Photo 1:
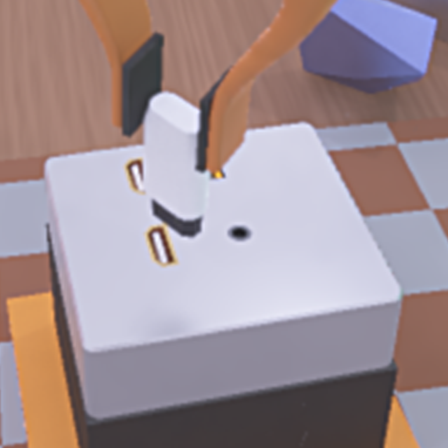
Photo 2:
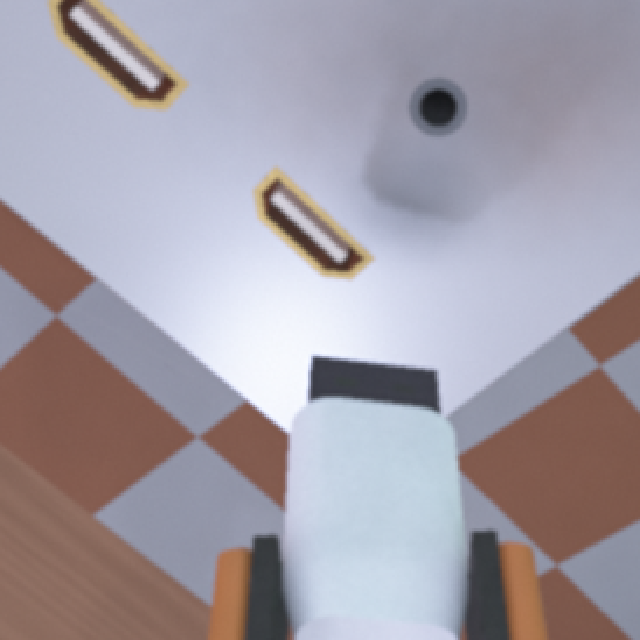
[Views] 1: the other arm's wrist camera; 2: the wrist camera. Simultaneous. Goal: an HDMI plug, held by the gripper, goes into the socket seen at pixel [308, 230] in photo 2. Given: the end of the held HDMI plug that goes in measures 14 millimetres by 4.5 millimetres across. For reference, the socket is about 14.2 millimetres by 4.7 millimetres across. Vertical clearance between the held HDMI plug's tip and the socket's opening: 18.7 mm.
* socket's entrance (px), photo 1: (160, 245)
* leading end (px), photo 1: (173, 221)
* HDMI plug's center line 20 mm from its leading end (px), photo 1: (176, 165)
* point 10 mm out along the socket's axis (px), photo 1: (159, 216)
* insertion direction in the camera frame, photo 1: [0.00, 0.82, 0.58]
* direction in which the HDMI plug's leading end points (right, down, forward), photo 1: [-0.03, 0.72, 0.69]
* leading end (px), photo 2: (371, 376)
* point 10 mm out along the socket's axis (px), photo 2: (296, 270)
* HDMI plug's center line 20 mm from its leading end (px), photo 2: (374, 506)
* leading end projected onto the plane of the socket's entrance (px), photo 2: (385, 293)
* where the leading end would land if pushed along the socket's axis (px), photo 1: (173, 277)

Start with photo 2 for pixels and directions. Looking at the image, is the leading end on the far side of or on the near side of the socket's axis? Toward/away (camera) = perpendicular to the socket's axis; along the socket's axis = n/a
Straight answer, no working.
far side

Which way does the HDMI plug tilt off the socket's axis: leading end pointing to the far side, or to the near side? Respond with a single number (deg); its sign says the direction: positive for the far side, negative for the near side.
-4.8

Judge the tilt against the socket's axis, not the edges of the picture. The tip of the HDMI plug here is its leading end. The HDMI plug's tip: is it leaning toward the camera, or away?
toward

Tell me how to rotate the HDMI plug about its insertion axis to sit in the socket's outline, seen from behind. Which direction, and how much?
Clockwise, 34.5 degrees

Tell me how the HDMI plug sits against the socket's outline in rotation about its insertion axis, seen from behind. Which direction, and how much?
Counterclockwise, 34.5 degrees

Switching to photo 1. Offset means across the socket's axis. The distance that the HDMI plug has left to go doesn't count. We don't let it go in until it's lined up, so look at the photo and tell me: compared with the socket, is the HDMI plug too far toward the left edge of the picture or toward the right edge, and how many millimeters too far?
Toward the right edge, 3.4 mm

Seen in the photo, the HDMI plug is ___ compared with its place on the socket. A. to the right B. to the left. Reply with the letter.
A

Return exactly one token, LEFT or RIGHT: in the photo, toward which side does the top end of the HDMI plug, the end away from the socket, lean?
RIGHT

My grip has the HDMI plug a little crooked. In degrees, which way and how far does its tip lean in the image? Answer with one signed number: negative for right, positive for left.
1.6°
